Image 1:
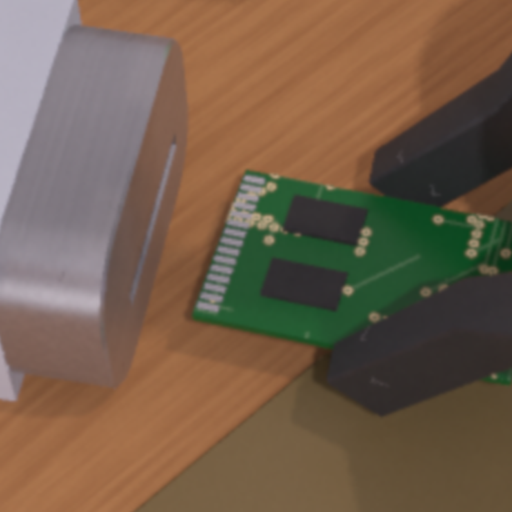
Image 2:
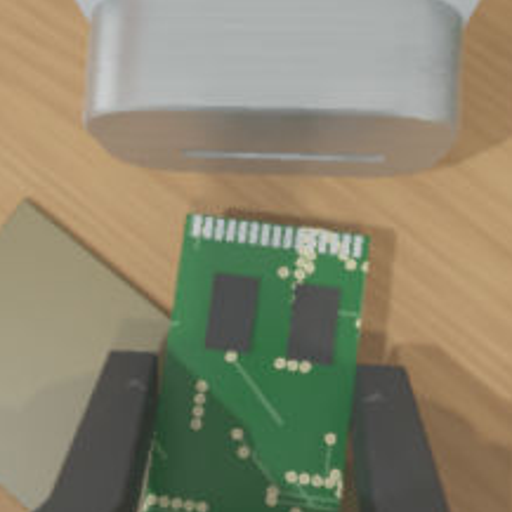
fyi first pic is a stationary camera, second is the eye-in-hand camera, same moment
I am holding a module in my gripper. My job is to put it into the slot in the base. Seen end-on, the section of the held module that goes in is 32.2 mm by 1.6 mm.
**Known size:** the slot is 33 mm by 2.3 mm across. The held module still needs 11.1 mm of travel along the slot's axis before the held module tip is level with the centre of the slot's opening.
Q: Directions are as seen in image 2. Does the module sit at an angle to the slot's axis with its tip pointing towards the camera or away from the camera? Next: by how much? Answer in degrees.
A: away, 2°
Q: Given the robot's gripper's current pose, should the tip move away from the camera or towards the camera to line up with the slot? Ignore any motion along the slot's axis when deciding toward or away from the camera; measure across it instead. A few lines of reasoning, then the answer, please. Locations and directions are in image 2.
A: Image 2: tip at (277,224), slot at (281,155)
Image 1: tip at (219,242), slot at (153,216)
Let g be the gap along the axis, d the offset away from image 2's camera, and s the offset to the right in image 2
s ≈ 0.0 mm
In image 2 it looks 11.9 mm out along the axis: 0.96 g + 0.27 d = 11.9
In image 1 it looks 2.7 mm across the axis (down is positive): 0.59 d - 0.81 s = 2.7
Solving: g = 11.1 mm, d = 4.6 mm
=> towards
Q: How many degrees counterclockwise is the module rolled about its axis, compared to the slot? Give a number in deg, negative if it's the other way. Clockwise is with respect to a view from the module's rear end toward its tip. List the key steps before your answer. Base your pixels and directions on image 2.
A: Across its tip, its midline runs from (186,213) to (369,236)
Matched to the slot, that would run from (187,214) to (370,235)
So it's rolled about 2° clockwise
=> -2
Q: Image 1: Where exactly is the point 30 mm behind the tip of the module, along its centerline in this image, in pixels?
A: (390,277)
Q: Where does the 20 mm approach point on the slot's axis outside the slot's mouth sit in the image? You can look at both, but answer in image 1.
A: (270,234)
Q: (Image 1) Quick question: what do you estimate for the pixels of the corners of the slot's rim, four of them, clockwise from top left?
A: (174,136), (175,144), (132,301), (131,293)
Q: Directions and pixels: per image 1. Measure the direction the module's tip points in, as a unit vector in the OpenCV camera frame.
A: [-0.97, -0.20, 0.12]
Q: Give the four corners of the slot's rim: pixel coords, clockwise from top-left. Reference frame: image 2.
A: (184,151), (380,156), (378,160), (186,155)
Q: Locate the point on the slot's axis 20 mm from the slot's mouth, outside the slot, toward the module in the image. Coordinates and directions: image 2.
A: (275,272)
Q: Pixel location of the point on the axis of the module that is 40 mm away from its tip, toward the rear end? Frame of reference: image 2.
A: (247,456)
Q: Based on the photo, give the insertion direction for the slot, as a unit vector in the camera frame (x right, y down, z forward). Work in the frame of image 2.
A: [0.05, -0.99, 0.09]
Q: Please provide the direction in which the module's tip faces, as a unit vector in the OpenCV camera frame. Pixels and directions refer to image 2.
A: [0.14, -0.98, 0.11]
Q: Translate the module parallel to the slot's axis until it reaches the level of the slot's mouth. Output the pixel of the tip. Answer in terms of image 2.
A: (280,163)
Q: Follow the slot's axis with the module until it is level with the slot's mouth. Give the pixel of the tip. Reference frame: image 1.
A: (155,233)
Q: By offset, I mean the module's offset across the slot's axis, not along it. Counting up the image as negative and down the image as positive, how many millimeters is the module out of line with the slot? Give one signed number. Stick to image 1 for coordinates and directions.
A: +2.7 mm
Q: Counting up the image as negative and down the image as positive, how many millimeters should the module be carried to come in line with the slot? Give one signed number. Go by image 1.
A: -2.7 mm
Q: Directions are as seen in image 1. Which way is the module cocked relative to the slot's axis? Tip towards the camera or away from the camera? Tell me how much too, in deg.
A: away, 4°
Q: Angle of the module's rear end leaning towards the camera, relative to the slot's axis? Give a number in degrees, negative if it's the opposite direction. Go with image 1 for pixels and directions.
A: 4
